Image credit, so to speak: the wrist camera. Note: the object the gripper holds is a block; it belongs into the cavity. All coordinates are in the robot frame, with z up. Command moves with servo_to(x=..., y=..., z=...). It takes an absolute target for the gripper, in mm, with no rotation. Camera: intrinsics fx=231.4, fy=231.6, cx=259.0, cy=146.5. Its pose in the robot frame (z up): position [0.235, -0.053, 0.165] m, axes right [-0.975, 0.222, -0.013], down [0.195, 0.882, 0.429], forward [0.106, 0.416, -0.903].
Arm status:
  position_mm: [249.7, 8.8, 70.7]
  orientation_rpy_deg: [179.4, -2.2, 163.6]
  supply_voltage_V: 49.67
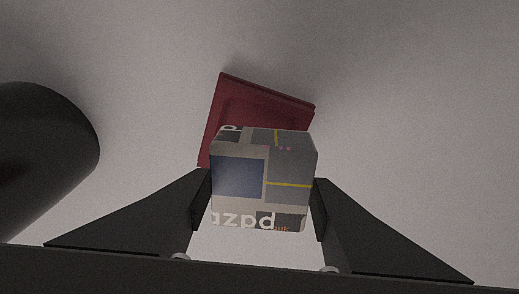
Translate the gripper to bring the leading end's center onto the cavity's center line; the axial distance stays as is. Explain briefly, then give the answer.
Now at [249.7, 8.8, 70.7]
Move by [7.2, 0.6, 0.0]
x: 249.7 + 7.2 = 256.9
y: 8.8 + 0.6 = 9.4
z: 70.7 + 0.0 = 70.7
So: servo_to(x=256.9, y=9.4, z=70.7)
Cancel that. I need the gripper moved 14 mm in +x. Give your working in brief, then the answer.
Now at [249.7, 8.8, 70.7]
Move by [14.0, 0.0, 0.0]
x: 249.7 + 14.0 = 263.7
y: 8.8 + 0.0 = 8.8
z: 70.7 + 0.0 = 70.7
So: servo_to(x=263.7, y=8.8, z=70.7)
